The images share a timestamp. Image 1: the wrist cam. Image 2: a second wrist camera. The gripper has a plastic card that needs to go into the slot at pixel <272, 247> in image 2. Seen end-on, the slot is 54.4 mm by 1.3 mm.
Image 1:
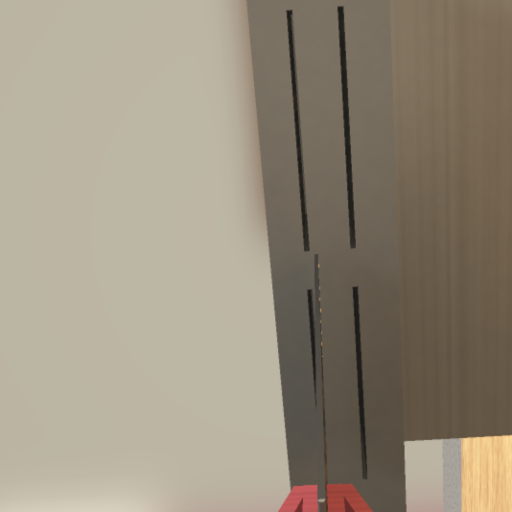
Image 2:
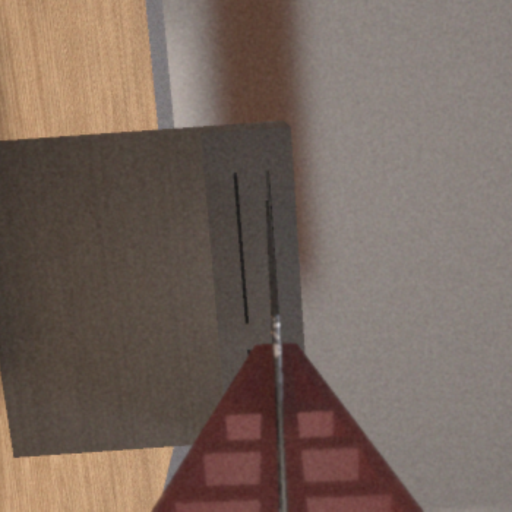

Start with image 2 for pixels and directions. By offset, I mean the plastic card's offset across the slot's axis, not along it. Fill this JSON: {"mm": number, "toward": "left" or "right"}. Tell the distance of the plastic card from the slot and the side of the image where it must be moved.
{"mm": 1.6, "toward": "right"}
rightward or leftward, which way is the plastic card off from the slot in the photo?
leftward
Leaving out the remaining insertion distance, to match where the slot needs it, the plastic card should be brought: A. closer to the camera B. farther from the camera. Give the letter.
A
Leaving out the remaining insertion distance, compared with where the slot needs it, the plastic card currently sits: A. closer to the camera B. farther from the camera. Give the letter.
B
